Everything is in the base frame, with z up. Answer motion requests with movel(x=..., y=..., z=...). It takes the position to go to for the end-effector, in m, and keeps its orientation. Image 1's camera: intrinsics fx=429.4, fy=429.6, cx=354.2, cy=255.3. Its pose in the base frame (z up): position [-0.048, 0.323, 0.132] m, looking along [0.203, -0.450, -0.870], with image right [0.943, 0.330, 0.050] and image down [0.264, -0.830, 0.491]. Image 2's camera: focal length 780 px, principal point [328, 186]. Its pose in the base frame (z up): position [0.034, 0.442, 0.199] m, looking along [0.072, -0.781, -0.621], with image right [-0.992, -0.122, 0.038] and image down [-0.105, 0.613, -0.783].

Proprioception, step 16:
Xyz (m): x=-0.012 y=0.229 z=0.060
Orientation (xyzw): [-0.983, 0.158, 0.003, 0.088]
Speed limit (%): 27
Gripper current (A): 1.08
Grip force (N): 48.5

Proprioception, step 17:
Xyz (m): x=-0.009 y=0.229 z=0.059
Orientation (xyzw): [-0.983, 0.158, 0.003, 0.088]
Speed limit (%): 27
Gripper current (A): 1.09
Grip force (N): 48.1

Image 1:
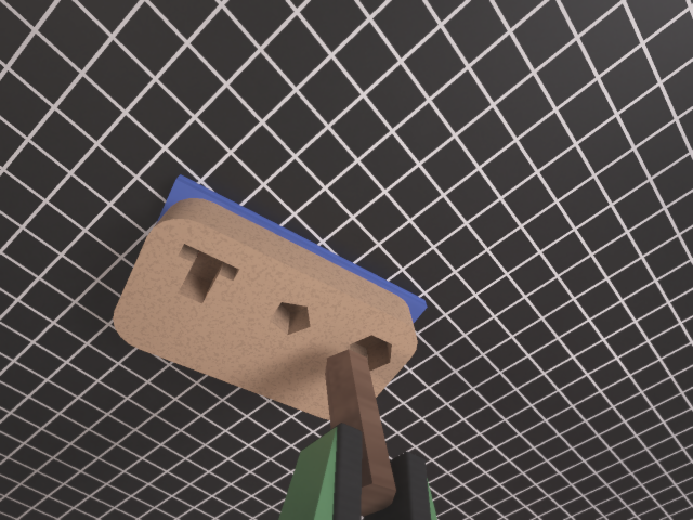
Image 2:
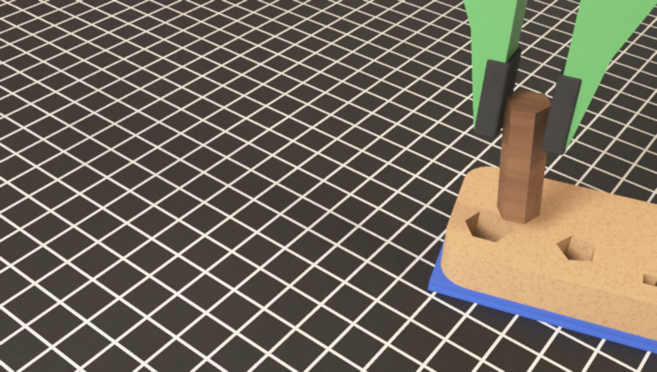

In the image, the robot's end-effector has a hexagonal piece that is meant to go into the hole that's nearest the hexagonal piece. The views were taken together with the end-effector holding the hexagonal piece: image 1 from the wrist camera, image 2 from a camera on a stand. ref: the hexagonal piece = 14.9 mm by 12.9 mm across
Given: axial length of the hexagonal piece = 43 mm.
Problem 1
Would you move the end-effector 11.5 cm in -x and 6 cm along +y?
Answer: movel(x=-0.124, y=0.289, z=0.059)
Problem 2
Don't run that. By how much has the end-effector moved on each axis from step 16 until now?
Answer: x=0.003 y=0.000 z=-0.001
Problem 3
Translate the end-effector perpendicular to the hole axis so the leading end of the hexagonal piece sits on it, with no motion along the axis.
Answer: movel(x=0.000, y=0.230, z=0.059)
